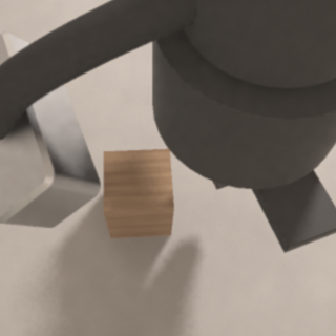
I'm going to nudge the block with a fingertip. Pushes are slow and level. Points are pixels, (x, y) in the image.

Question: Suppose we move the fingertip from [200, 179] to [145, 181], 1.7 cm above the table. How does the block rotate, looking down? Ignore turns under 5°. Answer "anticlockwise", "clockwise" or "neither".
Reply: anticlockwise

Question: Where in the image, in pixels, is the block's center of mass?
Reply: [138, 195]

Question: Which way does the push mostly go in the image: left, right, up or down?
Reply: left
